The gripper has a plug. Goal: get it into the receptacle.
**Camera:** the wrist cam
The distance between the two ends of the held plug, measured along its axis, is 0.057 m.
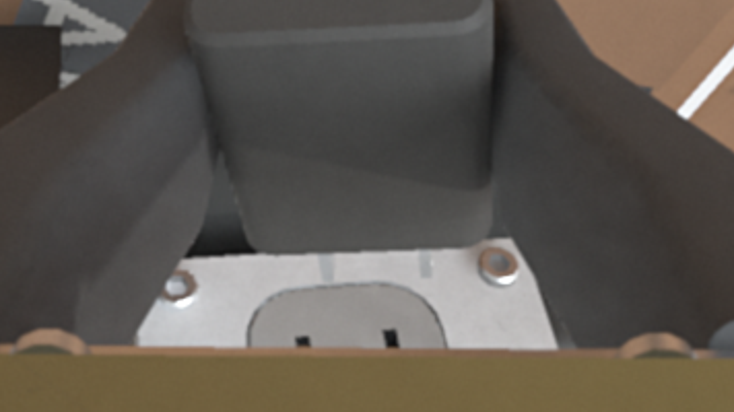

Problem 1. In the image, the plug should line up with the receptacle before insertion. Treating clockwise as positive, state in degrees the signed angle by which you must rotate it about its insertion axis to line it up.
-10°
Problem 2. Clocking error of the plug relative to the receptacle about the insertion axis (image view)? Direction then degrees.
CW 10 deg
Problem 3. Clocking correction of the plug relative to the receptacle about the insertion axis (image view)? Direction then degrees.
CCW 10 deg
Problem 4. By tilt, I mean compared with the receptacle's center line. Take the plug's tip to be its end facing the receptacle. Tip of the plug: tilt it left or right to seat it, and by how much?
Left by 11°
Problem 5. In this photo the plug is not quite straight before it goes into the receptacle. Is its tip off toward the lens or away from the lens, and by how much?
Away from the lens, 9°
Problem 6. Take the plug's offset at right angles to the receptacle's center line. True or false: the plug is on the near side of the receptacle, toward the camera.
False
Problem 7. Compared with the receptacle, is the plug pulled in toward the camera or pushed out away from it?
Pushed out
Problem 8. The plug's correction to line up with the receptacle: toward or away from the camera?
Toward
